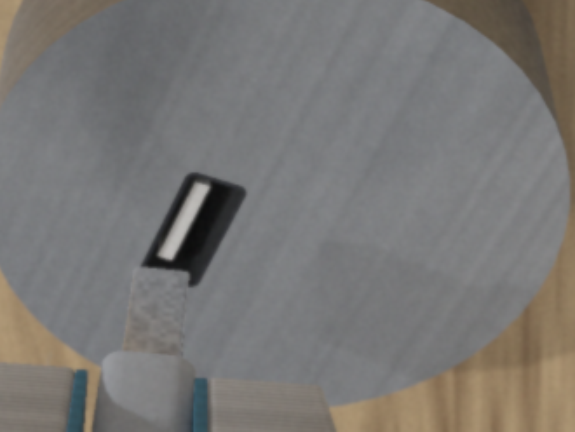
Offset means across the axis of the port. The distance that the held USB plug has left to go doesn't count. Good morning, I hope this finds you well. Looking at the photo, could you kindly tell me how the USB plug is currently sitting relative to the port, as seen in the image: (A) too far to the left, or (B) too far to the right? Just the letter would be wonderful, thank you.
A

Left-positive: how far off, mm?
3 mm

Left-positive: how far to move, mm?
-3 mm

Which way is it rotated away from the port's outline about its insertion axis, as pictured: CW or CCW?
CCW

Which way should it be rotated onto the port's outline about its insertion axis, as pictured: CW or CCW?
CW

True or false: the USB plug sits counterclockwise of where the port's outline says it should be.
True.

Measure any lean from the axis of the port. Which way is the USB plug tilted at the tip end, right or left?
Right

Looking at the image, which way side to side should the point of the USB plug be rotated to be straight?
Left

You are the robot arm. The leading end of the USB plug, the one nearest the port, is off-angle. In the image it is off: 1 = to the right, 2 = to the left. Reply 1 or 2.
1

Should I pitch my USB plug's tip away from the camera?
No.

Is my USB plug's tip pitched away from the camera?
Yes.

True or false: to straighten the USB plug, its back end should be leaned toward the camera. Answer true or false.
false

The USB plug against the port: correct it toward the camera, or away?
away
